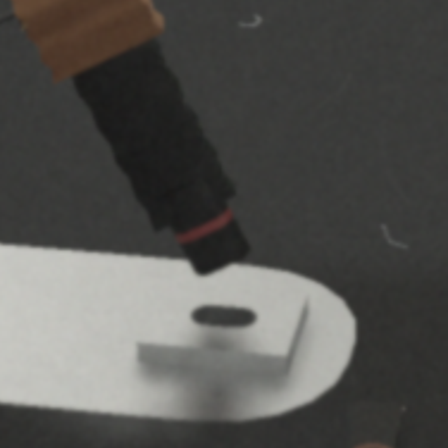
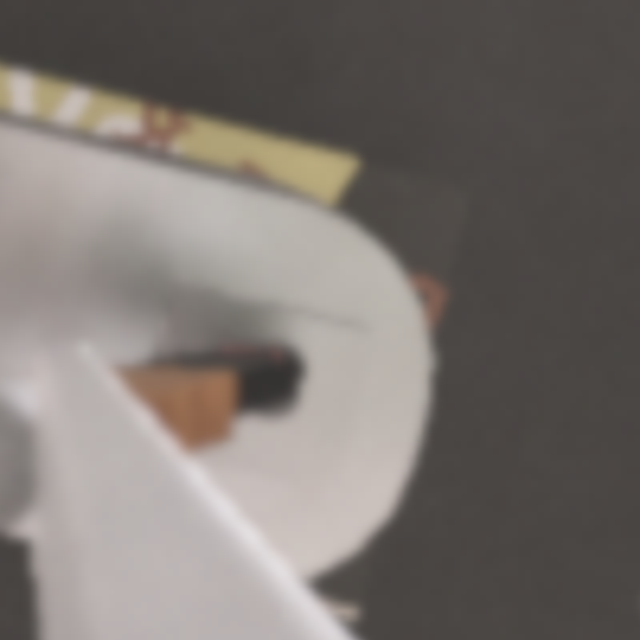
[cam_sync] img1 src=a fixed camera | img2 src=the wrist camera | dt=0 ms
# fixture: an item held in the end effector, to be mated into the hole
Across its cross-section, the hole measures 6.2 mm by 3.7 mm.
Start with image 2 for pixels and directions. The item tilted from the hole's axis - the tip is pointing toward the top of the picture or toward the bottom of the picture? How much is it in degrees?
down, 4°
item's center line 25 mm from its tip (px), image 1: [98, 31]
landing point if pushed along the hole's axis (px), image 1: [224, 303]
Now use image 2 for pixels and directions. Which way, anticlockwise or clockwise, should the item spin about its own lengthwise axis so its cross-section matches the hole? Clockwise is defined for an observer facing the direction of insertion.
clockwise
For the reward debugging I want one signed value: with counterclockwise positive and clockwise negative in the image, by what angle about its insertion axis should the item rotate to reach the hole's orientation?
-15°
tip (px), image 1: [223, 261]
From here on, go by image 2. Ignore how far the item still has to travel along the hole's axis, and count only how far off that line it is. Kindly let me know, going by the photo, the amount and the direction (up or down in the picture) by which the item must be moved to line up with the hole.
Down, 2.3 mm
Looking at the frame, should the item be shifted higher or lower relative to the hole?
Lower
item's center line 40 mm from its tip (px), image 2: [28, 436]
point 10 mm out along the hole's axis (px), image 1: [221, 221]
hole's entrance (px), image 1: [223, 316]
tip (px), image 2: [265, 366]
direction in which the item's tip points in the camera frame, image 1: [0.42, 0.79, 0.44]
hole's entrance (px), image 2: [254, 388]
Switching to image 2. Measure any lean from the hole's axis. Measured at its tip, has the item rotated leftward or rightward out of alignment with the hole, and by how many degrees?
Rightward, 24°
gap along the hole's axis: 4.5 mm
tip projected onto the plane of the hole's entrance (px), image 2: [257, 354]
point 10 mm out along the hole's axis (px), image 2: [273, 418]
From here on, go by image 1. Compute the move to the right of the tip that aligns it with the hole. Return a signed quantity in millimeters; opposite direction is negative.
-0.1
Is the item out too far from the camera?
Yes
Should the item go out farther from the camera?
No
